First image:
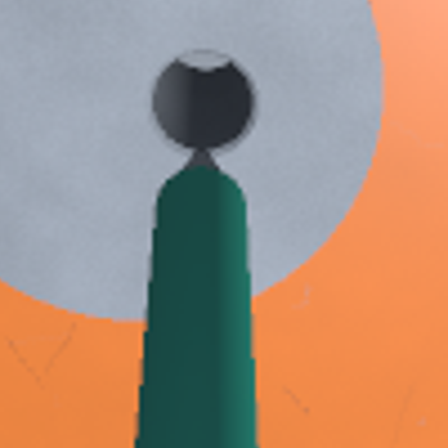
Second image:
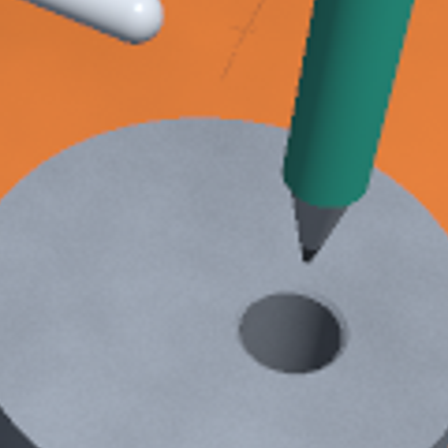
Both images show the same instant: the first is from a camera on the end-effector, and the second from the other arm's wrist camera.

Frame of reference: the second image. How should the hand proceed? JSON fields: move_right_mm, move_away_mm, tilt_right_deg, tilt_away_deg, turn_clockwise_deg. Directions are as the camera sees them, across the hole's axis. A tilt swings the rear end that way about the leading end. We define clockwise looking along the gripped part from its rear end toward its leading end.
{"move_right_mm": -0.2, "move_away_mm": -0.1, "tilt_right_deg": 0, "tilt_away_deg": 0, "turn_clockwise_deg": 0}
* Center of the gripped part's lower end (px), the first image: [201, 149]
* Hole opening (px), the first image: [202, 105]
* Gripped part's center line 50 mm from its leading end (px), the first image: [199, 310]
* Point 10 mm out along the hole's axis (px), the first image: [201, 128]
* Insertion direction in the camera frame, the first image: [0.00, -0.66, 0.75]
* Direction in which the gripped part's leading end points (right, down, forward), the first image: [-0.01, -0.66, 0.75]
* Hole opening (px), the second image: [291, 328]
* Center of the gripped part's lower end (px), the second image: [307, 260]
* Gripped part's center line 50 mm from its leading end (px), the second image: [354, 42]
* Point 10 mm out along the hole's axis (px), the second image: [299, 293]
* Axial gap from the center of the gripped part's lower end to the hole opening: 19 mm
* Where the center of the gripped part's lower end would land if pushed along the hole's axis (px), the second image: [292, 328]
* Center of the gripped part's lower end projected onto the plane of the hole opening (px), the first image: [203, 105]
